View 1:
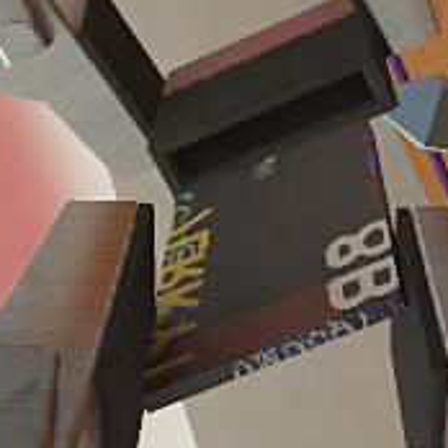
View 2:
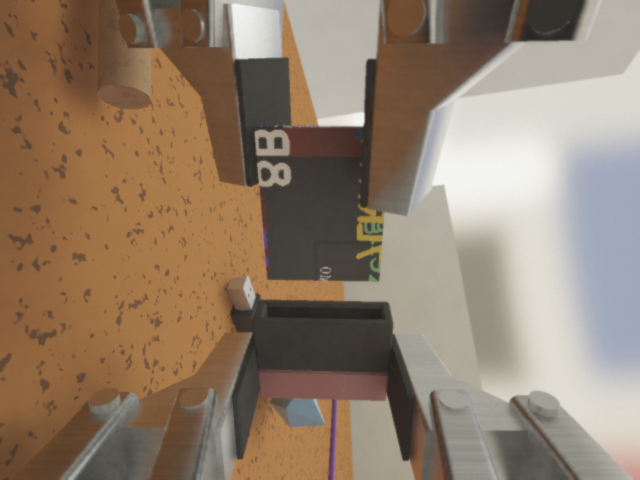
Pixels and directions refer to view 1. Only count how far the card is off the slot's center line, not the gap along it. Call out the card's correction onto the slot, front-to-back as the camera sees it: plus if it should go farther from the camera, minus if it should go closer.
-1 mm
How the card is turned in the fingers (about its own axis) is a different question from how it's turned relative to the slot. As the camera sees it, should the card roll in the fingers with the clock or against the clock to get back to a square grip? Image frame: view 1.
with the clock
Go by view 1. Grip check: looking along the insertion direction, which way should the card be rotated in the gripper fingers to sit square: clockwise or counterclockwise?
Clockwise
